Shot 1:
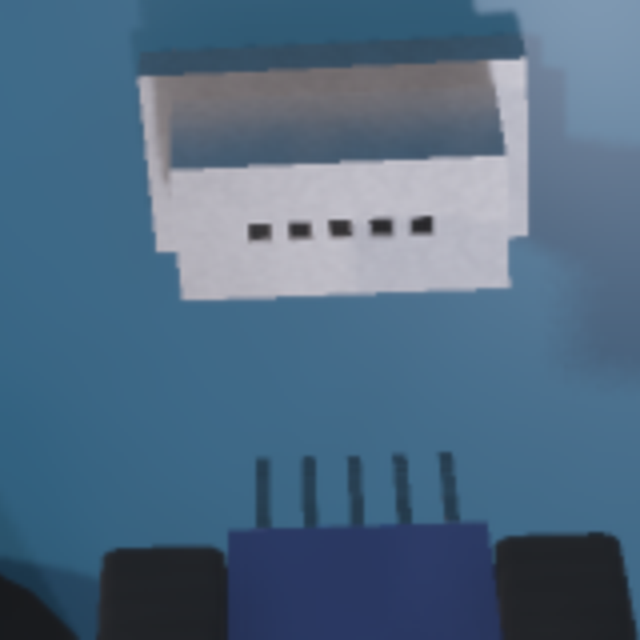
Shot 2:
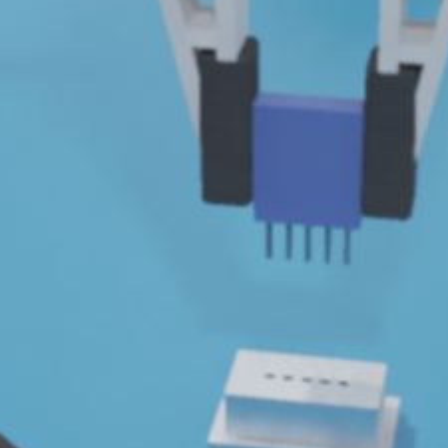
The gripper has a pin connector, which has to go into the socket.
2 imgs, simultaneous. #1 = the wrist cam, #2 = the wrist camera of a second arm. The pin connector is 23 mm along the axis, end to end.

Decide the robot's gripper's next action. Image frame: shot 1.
It's lined up and straight, so guide it straight in.
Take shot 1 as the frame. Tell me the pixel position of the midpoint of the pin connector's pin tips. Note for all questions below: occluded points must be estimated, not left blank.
(354, 460)
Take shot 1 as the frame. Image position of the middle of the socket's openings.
(341, 229)
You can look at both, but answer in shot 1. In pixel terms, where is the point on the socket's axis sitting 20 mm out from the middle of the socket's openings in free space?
(356, 476)
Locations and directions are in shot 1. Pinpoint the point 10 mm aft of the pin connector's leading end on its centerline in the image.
(362, 608)
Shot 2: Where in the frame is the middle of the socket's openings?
(306, 378)
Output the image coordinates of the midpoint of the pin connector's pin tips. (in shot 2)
(308, 260)
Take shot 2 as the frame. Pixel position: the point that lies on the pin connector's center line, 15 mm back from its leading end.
(309, 156)
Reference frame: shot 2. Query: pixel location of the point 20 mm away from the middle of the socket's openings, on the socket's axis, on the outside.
(308, 251)
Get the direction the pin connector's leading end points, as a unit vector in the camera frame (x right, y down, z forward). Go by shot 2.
[-0.01, 0.83, 0.56]
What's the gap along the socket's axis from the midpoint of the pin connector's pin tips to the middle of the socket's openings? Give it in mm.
19 mm
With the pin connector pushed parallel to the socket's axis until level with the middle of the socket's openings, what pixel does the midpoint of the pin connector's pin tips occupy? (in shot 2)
(306, 378)
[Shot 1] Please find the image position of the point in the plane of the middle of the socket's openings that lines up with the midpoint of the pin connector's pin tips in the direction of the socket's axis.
(339, 230)
